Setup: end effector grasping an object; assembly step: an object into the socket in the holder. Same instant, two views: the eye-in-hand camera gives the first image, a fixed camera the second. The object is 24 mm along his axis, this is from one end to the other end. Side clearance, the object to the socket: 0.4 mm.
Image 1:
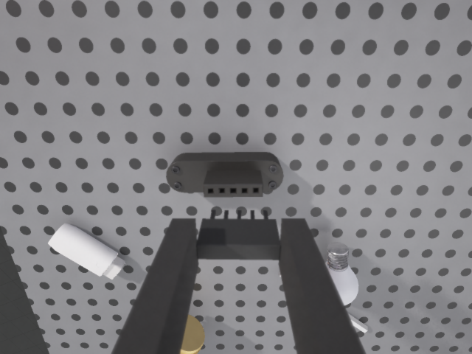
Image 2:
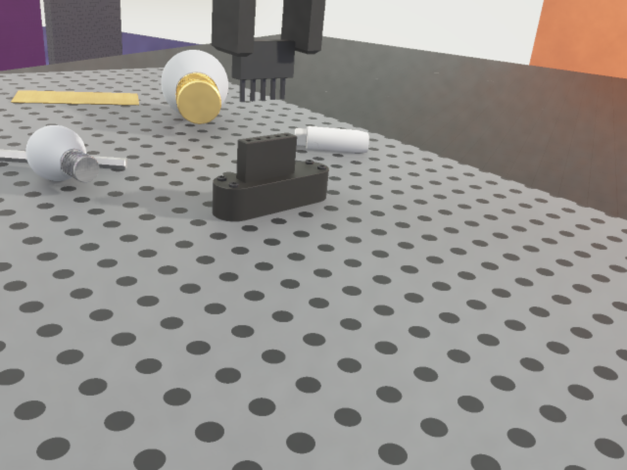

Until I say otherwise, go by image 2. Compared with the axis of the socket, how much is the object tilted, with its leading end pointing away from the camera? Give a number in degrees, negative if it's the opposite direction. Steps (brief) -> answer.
If it were straight, the object would be seen about 78° from end-on
It's seen about 80° from end-on
Its tail end leans 80 - 78 = 2° further from the camera, so its leading end points nearer to the camera
Answer: -2

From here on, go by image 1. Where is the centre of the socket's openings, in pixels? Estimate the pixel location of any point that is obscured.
[233, 191]

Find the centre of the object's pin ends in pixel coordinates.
[239, 211]

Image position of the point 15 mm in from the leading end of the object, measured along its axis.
[238, 235]

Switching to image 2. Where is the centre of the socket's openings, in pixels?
[268, 137]

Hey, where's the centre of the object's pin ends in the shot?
[262, 100]

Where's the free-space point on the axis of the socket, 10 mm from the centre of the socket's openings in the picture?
[269, 113]

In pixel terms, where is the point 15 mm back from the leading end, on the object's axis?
[263, 62]

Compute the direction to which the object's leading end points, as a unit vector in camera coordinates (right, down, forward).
[-0.07, 0.93, 0.37]

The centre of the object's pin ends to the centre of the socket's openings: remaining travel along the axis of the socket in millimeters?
15.4 mm

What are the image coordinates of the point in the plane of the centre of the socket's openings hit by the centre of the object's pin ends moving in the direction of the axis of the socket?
[260, 137]

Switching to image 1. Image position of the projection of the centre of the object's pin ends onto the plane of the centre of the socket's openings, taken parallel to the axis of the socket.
[239, 194]

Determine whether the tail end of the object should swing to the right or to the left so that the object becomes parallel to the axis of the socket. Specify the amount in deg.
Right, 1°

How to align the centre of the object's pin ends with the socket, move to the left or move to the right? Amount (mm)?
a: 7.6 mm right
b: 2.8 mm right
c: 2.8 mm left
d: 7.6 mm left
c
